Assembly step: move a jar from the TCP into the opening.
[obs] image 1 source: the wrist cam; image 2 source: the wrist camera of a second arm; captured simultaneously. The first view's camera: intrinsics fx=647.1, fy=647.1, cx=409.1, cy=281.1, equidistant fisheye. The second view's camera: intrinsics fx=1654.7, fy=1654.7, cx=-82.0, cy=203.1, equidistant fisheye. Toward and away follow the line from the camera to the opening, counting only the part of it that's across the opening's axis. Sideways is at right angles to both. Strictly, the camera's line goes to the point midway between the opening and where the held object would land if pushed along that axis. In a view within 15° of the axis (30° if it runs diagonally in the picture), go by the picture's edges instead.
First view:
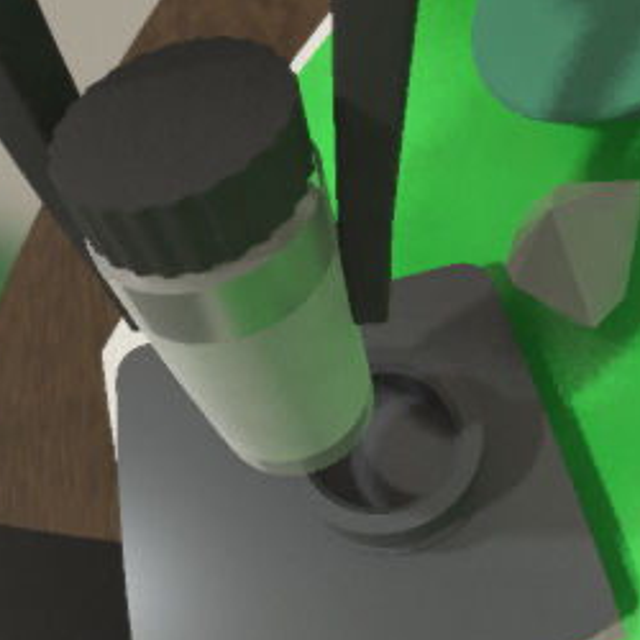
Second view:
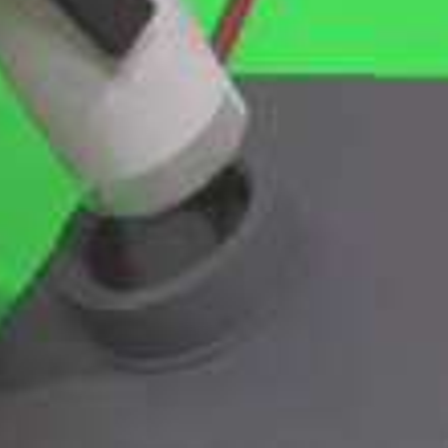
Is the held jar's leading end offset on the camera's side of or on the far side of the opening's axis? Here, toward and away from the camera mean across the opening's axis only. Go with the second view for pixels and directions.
Camera's side
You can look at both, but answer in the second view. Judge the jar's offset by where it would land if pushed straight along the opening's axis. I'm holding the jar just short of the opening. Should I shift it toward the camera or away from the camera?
I should shift it away from the camera.
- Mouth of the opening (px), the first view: x=379, y=434
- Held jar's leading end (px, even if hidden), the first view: x=296, y=404
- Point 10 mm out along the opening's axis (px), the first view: x=374, y=418
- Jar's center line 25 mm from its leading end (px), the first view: x=269, y=348
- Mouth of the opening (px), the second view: x=161, y=217
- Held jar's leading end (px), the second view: x=167, y=158
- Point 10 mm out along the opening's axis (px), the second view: x=139, y=181
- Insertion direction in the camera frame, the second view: [0.52, 0.70, 0.49]
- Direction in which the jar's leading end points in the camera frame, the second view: [0.53, 0.71, 0.46]
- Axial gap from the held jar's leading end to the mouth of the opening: 20.3 mm
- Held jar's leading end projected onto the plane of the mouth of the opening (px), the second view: x=213, y=234
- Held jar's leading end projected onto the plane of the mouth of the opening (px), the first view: x=316, y=438
